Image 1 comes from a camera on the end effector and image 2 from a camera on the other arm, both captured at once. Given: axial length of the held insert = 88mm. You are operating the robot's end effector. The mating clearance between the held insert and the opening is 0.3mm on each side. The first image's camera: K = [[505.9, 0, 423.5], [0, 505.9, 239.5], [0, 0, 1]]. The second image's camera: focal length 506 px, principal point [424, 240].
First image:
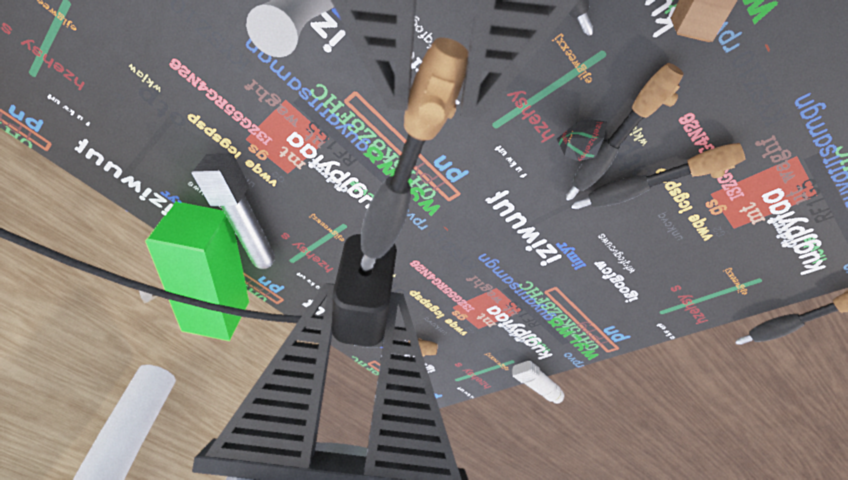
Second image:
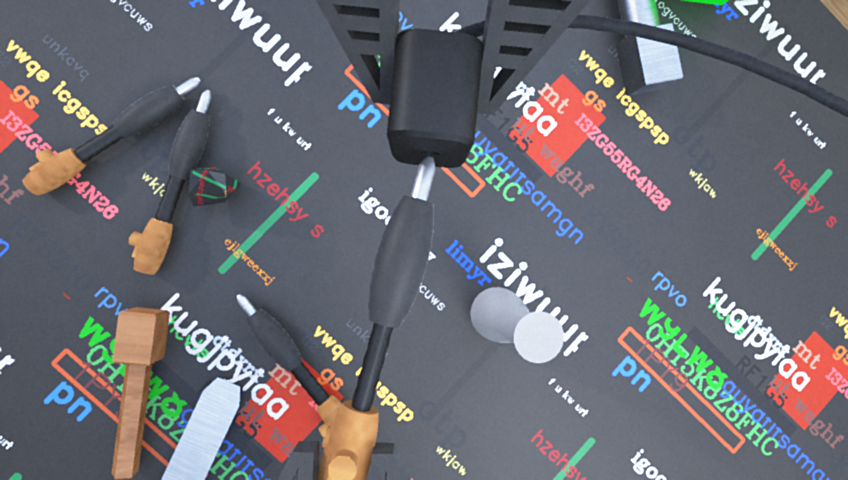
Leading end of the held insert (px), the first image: [365, 268]
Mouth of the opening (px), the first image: [365, 270]
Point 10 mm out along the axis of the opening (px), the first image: [367, 252]
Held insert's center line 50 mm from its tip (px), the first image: [405, 166]
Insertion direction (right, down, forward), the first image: [-0.15, 0.67, 0.73]
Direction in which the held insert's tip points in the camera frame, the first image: [-0.31, 0.63, 0.71]
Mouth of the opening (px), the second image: [430, 153]
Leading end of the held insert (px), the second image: [430, 157]
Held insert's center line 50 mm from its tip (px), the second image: [375, 352]
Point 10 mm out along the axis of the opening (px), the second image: [426, 193]
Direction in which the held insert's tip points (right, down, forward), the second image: [0.27, -0.96, 0.04]
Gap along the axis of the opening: 1 mm
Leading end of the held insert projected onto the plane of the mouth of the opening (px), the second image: [430, 153]
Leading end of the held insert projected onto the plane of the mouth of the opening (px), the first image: [365, 270]

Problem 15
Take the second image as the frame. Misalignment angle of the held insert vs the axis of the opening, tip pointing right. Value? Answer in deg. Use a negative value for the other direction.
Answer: 10

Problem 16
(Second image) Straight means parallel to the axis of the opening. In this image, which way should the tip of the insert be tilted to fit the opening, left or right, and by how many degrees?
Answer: Left, 10 degrees
